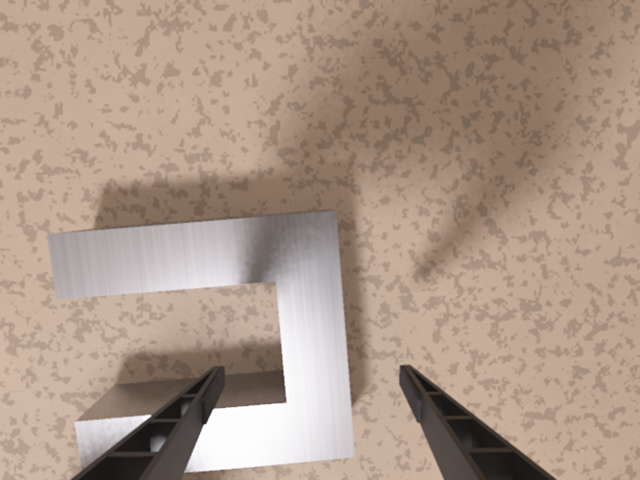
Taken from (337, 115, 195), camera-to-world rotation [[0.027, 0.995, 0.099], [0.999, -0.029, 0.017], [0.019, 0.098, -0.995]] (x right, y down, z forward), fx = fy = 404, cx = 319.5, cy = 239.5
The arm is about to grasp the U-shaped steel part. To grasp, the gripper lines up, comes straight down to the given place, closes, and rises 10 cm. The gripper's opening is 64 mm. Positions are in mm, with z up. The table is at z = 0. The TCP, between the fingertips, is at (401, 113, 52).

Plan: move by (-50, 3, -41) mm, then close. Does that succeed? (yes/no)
no

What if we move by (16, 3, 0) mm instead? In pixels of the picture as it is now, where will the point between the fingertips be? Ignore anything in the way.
(321, 415)

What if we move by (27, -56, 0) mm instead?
(164, 448)

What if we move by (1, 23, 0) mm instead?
(374, 376)

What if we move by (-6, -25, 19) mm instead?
(234, 385)
